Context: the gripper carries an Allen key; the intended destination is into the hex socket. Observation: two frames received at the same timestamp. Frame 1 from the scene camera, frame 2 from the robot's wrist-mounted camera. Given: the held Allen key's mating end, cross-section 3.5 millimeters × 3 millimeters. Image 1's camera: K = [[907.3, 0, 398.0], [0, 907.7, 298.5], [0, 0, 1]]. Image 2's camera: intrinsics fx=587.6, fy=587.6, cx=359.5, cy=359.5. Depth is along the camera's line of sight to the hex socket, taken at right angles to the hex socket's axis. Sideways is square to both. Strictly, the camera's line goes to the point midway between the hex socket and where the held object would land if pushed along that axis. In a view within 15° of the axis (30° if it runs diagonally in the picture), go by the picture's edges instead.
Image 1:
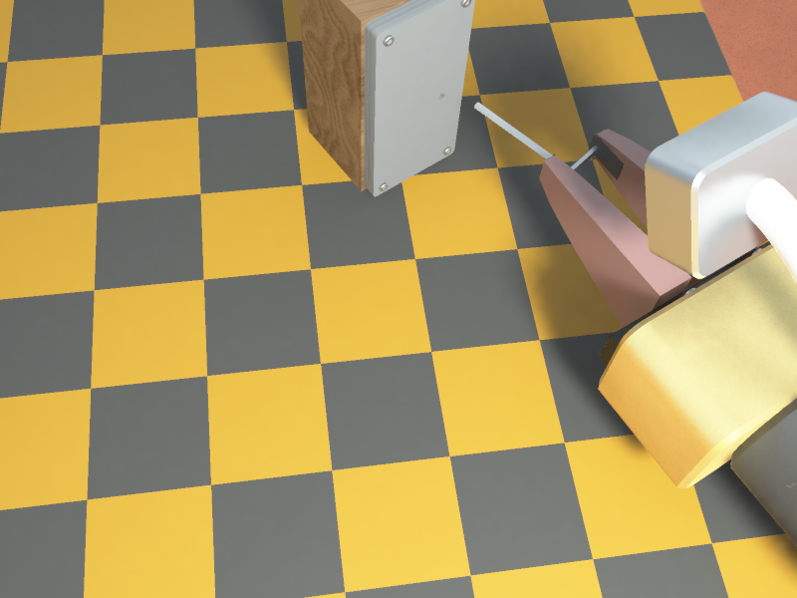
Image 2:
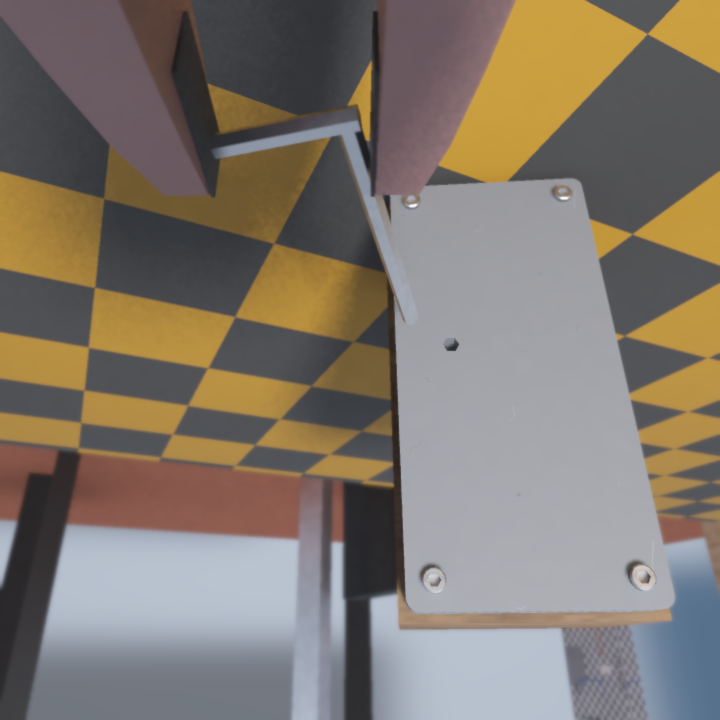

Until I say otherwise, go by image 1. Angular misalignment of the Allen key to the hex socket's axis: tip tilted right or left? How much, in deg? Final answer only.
left, 8.3 deg
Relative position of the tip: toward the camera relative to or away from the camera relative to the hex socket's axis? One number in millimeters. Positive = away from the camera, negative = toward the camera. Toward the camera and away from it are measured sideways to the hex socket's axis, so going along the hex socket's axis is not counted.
4.8
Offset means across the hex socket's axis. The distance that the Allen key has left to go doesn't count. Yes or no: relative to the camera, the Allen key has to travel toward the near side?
Yes
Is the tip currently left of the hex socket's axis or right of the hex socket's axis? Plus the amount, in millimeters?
right, 8.1 mm
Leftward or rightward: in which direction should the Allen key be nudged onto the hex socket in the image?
Leftward
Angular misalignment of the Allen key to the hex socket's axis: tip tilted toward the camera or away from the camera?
toward
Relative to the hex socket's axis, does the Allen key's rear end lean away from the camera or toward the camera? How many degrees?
away, 5.1 deg
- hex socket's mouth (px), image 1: (441, 96)
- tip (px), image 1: (476, 105)
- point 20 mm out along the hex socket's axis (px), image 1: (469, 124)
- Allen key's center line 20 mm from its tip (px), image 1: (510, 129)
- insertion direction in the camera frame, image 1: [-0.59, -0.71, 0.39]
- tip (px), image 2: (410, 318)
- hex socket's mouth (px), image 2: (451, 344)
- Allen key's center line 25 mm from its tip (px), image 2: (388, 248)
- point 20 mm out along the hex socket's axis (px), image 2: (458, 297)
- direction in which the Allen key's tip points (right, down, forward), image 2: [0.23, 0.42, 0.88]
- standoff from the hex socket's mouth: 13.2 mm
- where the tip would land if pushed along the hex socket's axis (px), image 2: (410, 347)
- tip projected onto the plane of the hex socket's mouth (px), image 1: (458, 87)
